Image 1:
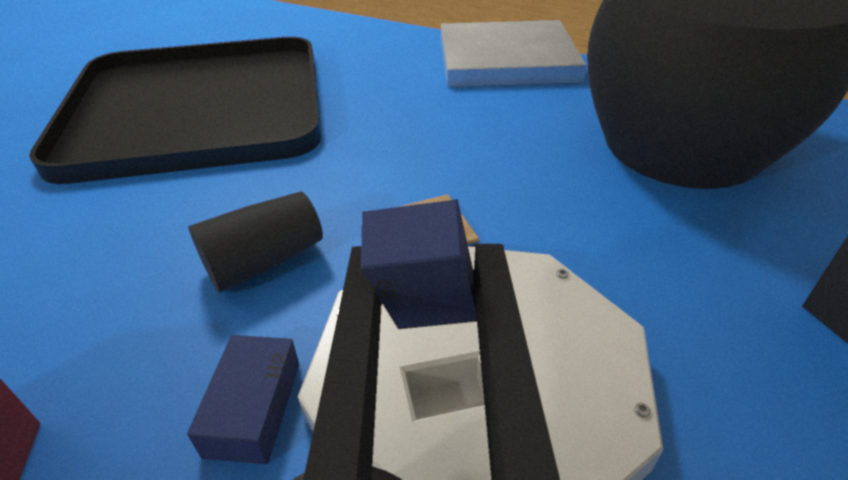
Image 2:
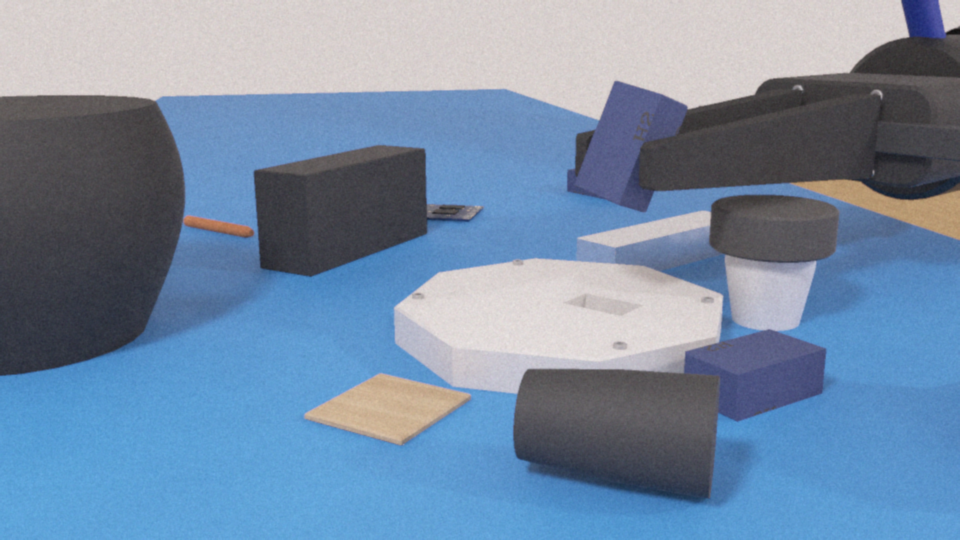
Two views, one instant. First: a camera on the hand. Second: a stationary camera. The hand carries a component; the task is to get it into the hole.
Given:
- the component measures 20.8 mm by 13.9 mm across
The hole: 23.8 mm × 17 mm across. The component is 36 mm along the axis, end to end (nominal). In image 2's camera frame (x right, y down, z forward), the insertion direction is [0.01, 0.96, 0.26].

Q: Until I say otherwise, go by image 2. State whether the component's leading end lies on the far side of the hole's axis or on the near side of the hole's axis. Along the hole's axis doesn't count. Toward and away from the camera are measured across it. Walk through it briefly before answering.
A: Image 2: leading end at (609, 199), hole at (602, 301)
Image 1: leading end at (436, 301), hole at (448, 384)
Let g be the gap along the axis, d the offset away from image 2's camera, and s the offset to the right in image 2
s ≈ 1.4 mm
In image 2 it looks 33.0 mm out along the axis: 0.96 g + 0.3 d = 33.0
In image 1 it looks 21.0 mm out along the axis: 0.56 g - 0.57 d - 0.61 s = 21.0
Solving: g = 35.5 mm, d = -3.5 mm
Answer: near side
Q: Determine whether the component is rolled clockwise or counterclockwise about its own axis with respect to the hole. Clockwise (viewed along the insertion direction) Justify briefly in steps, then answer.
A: Across its leading end, its midline runs from (588, 190) to (631, 209)
Matched to the hole, that would run from (585, 189) to (634, 210)
So it's rolled about 12° clockwise
Answer: clockwise
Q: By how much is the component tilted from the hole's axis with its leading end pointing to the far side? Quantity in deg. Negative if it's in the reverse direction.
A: -7
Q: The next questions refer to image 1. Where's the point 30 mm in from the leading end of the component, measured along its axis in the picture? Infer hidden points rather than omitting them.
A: (415, 246)
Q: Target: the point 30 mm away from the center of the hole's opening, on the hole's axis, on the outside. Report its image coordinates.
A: (449, 319)
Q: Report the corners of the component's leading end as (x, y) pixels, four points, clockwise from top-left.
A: (399, 282), (472, 274), (476, 320), (400, 328)
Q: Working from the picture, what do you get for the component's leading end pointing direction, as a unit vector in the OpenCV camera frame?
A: [0.17, 0.49, 0.86]
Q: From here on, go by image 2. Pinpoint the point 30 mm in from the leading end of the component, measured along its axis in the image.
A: (644, 111)
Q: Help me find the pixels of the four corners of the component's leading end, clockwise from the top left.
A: (575, 186), (601, 194), (643, 212), (618, 205)
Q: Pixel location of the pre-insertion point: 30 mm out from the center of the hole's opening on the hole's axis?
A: (604, 214)
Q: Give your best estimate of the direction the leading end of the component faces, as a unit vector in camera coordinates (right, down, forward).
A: [-0.34, 0.92, 0.18]
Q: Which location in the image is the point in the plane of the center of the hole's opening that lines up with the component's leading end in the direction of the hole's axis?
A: (606, 304)
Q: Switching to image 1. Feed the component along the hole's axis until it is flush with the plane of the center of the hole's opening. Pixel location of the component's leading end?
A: (437, 380)
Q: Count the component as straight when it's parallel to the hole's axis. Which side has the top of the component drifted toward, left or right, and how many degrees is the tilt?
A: Left, 8°
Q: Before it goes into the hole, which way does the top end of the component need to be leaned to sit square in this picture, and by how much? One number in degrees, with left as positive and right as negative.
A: -8°
